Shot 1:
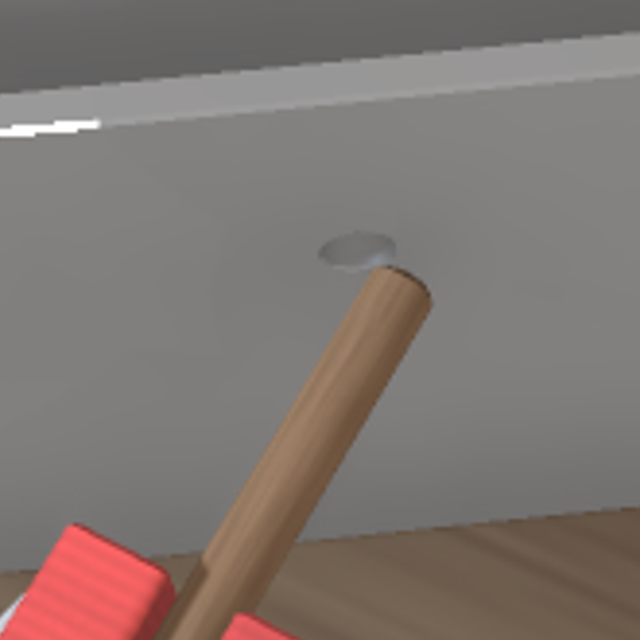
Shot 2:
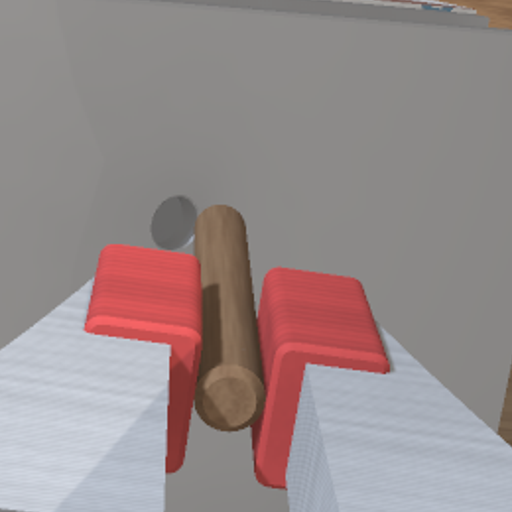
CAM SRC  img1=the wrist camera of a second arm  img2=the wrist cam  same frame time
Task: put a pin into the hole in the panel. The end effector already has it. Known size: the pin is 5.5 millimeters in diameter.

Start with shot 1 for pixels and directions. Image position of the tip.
(406, 281)
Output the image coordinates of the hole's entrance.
(358, 251)
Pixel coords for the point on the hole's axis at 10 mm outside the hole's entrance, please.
(370, 367)
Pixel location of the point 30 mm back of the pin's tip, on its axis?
(213, 609)
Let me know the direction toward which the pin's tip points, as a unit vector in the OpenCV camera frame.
[0.47, -0.82, 0.32]
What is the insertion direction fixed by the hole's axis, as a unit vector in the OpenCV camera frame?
[-0.11, -0.90, 0.41]
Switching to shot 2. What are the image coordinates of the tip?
(220, 227)
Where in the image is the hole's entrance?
(175, 223)
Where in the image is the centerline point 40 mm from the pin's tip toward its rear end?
(227, 357)
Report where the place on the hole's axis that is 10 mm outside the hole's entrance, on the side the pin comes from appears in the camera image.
(230, 249)
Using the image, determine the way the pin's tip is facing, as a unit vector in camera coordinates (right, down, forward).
[-0.04, -0.34, 0.94]
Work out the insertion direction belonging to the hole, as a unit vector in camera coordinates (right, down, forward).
[-0.60, -0.32, 0.74]
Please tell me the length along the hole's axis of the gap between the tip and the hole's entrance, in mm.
3.2 mm
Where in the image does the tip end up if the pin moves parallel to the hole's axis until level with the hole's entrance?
(202, 220)
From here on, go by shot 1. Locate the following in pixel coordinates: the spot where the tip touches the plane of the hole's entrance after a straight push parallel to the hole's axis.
(402, 245)
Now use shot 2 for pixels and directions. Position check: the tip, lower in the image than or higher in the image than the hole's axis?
higher
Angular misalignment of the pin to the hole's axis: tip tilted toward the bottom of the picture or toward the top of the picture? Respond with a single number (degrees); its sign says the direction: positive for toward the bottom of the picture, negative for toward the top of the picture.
-14
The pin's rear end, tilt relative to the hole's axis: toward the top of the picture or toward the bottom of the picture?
down
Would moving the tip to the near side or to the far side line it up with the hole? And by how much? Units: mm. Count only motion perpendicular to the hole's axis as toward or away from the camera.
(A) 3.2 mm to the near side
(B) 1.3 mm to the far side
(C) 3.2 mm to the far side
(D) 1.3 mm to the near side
A
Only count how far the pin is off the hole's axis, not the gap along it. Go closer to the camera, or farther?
Closer.
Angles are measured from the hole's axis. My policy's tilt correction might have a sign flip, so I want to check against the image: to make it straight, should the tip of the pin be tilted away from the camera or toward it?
The tip should be tilted toward the camera.
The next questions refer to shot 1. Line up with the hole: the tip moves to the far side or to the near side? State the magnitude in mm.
far side, 0.3 mm
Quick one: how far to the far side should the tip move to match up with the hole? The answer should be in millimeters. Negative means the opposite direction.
+0.3
